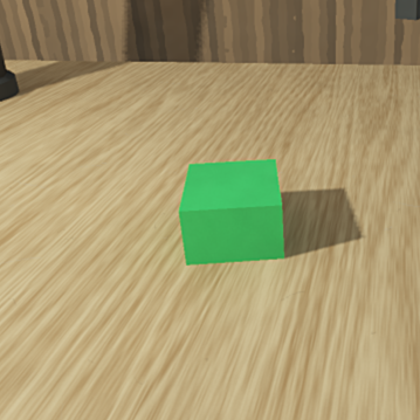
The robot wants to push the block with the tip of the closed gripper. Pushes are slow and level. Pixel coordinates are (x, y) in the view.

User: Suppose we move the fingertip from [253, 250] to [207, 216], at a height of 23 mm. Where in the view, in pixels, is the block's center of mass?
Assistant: [233, 208]

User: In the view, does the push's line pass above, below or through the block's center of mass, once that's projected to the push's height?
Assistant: Below it

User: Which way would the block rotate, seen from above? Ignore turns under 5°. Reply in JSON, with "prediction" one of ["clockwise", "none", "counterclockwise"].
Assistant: {"prediction": "clockwise"}
